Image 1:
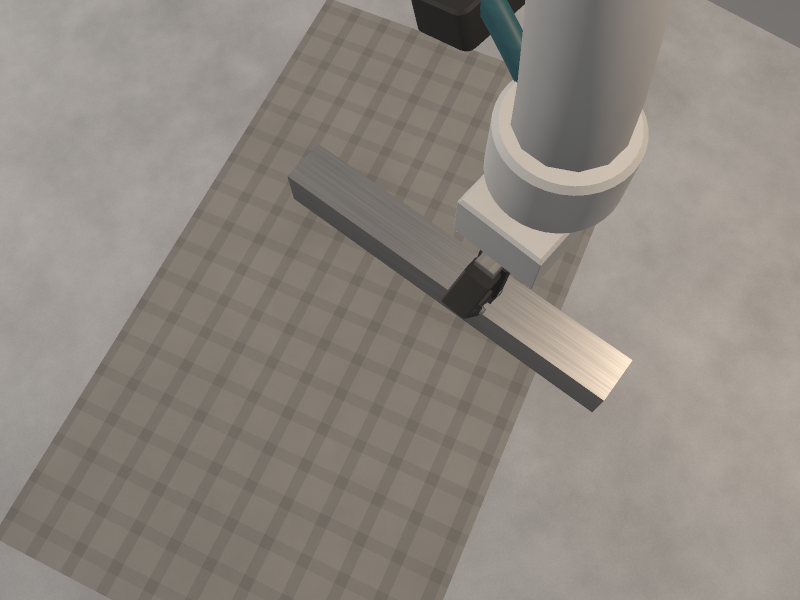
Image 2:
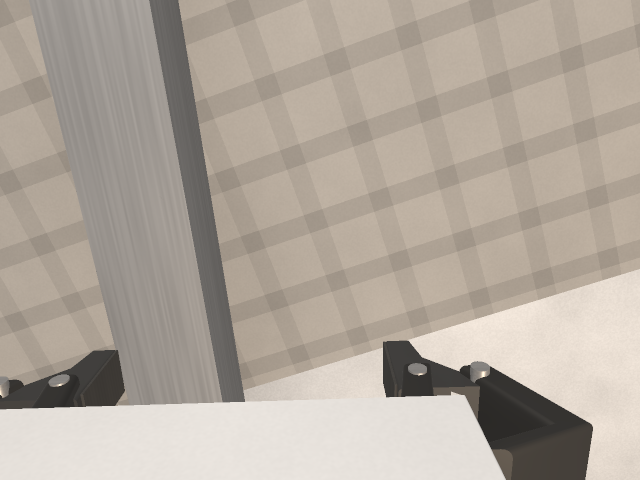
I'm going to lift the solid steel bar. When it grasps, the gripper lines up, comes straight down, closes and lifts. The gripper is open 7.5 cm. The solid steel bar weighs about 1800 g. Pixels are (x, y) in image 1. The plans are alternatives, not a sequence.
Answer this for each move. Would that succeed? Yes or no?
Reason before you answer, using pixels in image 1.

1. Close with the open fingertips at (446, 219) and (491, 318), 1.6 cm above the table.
Way in: a finger hits the solid steel bar at (503, 307).
Answer: No

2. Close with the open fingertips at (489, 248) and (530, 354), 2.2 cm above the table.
Way in: a finger hits the solid steel bar at (533, 350).
Answer: No
